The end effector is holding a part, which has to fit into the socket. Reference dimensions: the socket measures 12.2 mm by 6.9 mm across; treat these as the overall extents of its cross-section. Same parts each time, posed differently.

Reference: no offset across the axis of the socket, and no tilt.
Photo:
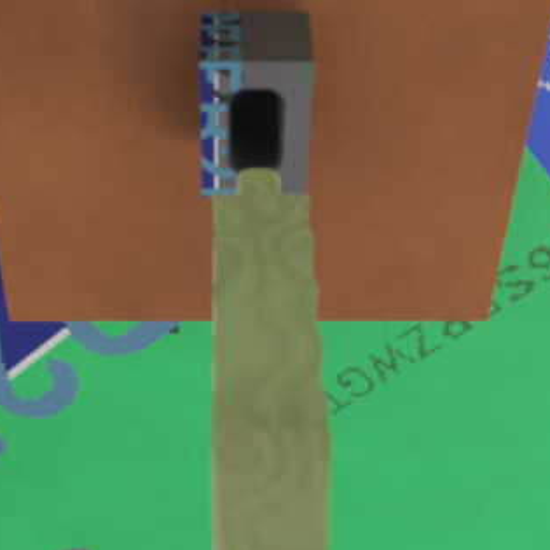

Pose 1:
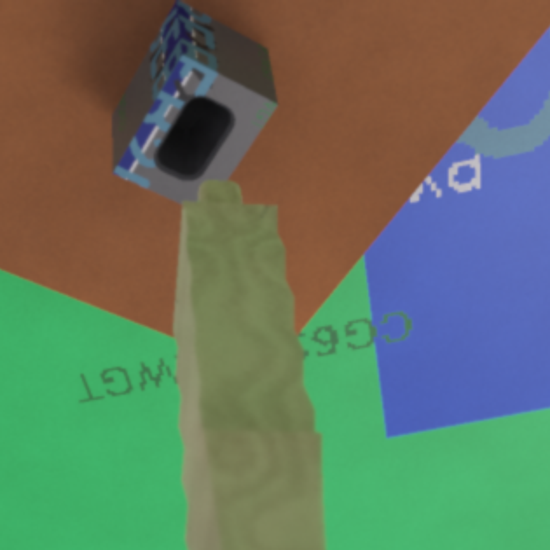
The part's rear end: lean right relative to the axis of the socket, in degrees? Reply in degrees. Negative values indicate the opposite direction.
0

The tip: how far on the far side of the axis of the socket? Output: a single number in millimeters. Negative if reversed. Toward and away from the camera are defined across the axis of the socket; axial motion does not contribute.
-0.5

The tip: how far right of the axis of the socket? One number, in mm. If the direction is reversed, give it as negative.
2.0

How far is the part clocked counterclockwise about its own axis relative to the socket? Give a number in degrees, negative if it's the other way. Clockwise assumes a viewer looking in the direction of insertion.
25

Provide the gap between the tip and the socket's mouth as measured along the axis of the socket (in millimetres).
18.5 mm
